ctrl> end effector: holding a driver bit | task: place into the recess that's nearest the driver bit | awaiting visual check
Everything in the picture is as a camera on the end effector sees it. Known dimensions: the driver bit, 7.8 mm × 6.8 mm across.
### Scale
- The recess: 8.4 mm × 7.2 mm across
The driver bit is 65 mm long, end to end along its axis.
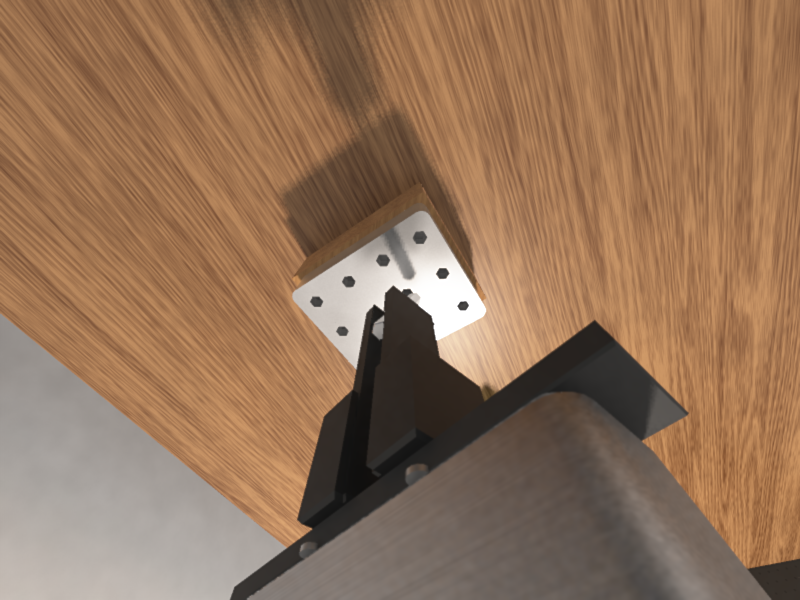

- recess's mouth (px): (407, 294)
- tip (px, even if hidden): (415, 298)
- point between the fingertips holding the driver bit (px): (399, 313)
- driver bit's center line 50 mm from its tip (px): (391, 321)
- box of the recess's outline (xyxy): [400, 288, 413, 299]
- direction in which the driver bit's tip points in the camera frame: [0.24, -0.19, 0.95]
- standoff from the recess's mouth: 11.4 mm
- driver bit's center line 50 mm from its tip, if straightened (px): (420, 352)
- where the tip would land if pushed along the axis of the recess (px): (414, 289)

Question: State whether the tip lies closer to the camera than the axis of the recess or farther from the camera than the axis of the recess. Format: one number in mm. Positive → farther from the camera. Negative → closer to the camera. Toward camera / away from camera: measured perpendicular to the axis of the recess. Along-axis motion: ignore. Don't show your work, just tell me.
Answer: -2.5

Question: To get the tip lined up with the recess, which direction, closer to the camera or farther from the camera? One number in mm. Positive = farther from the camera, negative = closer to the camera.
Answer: +2.5

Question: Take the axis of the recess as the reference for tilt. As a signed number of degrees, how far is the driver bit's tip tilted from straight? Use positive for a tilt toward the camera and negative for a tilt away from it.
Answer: -18°

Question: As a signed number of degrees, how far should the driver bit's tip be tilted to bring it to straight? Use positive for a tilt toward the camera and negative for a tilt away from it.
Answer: +18°

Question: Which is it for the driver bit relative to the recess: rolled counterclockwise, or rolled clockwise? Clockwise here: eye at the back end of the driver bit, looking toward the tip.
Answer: counterclockwise

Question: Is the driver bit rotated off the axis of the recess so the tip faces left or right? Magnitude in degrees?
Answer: right, 13 degrees

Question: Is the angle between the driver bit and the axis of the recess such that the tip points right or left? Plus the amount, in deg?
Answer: right, 13 degrees
